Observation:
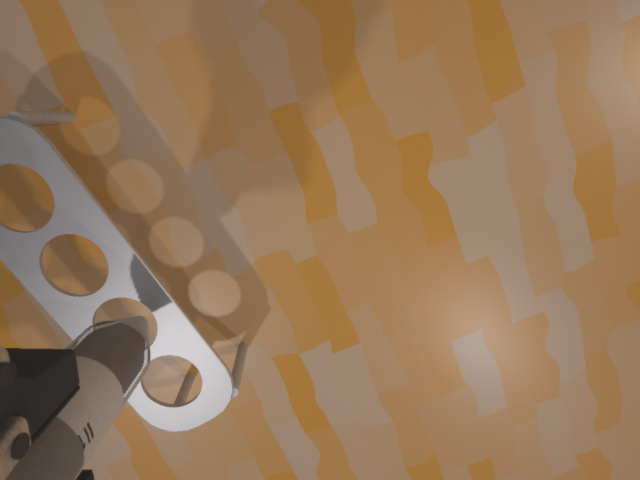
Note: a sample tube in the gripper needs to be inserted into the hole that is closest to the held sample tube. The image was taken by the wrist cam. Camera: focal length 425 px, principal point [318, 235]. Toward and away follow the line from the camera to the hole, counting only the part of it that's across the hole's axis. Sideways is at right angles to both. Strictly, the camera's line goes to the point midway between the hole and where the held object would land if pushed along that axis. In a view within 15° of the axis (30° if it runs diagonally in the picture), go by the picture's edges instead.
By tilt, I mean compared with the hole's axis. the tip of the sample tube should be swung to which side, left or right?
left

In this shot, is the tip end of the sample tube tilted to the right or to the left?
It's tilted to the right.

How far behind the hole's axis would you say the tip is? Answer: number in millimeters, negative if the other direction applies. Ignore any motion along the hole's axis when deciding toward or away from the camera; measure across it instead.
-9.4

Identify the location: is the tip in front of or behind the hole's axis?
In front
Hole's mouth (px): [125, 326]
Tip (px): [140, 322]
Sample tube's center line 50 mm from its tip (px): [66, 410]
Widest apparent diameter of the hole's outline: 66 px
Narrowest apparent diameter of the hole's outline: 56 px
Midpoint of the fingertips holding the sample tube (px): [52, 429]
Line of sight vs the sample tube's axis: 35°
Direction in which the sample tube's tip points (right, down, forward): [-0.01, -0.27, 0.96]
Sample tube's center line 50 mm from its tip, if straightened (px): [73, 411]
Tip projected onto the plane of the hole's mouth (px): [145, 314]
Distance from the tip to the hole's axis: 10.1 mm
